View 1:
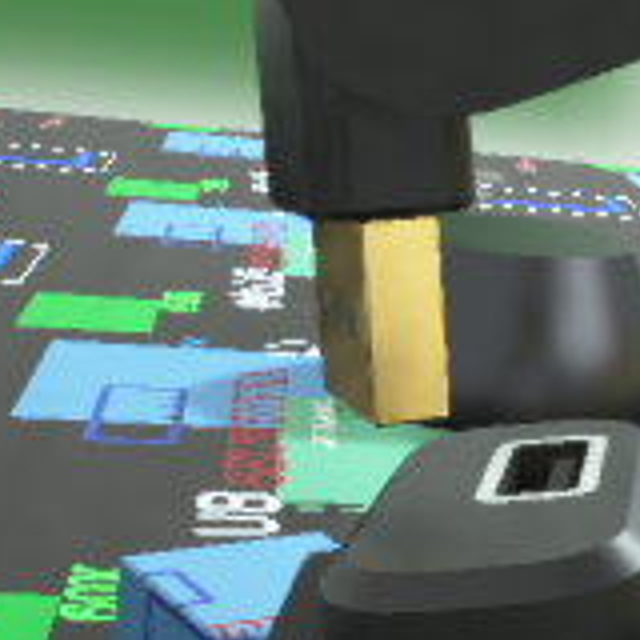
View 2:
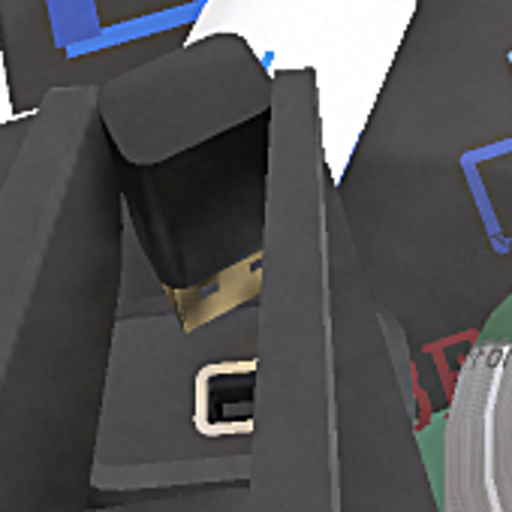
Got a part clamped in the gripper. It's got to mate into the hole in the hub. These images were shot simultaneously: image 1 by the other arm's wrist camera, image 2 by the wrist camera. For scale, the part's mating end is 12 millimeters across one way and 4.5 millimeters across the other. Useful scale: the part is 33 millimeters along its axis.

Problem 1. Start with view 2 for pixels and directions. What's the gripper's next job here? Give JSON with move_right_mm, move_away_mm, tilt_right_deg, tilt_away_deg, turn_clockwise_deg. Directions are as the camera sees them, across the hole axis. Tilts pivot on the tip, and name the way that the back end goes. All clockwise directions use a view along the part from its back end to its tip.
{"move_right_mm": 1.7, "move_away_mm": -9.3, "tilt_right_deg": 0, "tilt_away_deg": 2, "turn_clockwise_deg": 26}
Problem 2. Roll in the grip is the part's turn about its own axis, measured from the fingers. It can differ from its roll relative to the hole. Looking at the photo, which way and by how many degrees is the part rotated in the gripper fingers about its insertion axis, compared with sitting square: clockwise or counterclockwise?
counterclockwise, 25.7°
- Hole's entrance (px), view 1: x=544, y=467
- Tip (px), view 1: x=384, y=404
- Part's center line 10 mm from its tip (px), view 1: x=372, y=240
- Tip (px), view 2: x=230, y=287
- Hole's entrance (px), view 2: x=270, y=393
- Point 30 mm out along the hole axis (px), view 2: x=236, y=223
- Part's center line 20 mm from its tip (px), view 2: x=205, y=178
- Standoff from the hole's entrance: 5.6 mm
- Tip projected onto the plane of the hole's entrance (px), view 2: x=236, y=315
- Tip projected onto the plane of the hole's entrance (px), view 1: x=394, y=493
